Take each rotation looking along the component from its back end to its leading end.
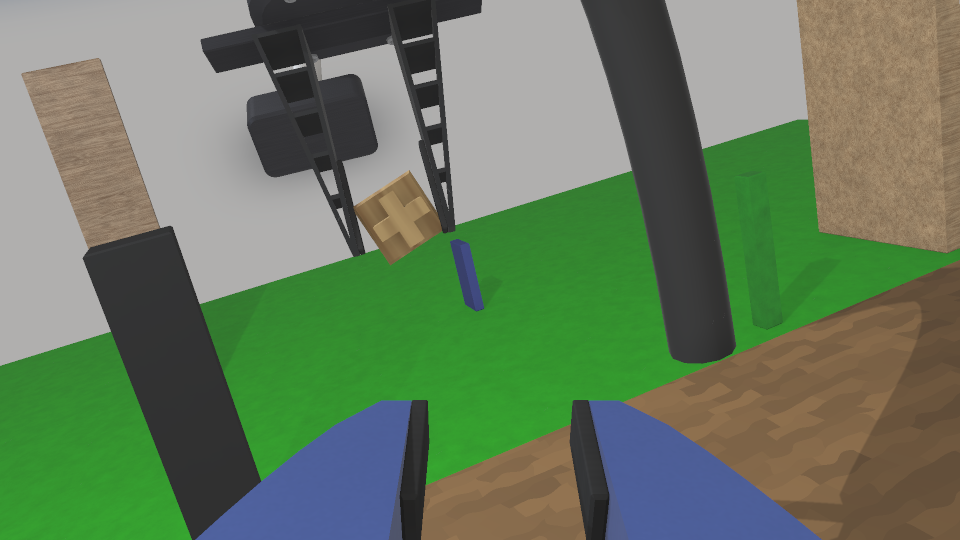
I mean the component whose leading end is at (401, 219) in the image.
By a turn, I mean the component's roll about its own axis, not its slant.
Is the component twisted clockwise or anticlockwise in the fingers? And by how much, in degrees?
clockwise, 19°
